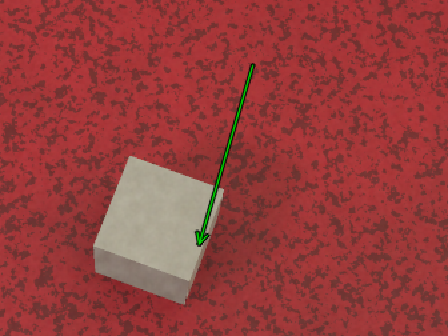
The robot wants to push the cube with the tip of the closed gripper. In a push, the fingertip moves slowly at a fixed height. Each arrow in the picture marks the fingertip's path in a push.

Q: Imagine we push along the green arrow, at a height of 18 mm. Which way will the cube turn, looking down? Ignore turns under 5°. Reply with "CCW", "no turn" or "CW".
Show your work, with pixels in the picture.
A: The push goes from (252, 65) to (199, 243).
In the picture, it goes mostly down.
The center of mass is at (157, 232). Projected to the push's height, it's at (158, 225).
The push's line passes right of the center of mass.
Pushing down, right of the center of mass, turns it clockwise.
Answer: CW
